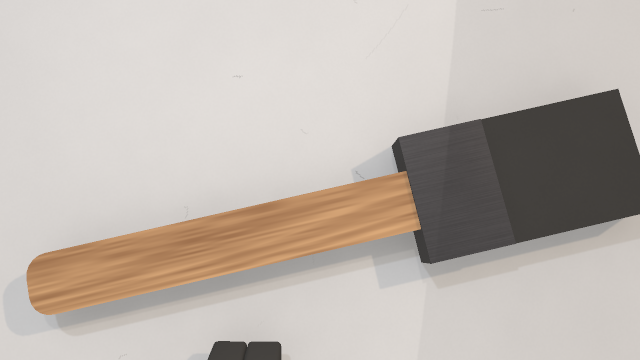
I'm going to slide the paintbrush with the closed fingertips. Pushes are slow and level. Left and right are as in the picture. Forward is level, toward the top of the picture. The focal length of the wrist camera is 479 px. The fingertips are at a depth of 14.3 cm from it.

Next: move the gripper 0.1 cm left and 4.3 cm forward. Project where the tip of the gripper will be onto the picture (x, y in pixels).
[247, 211]

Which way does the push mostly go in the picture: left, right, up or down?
up

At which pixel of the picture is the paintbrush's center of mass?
[391, 205]

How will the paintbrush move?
It slides, and turns clockwise by about 15° (seen from above).
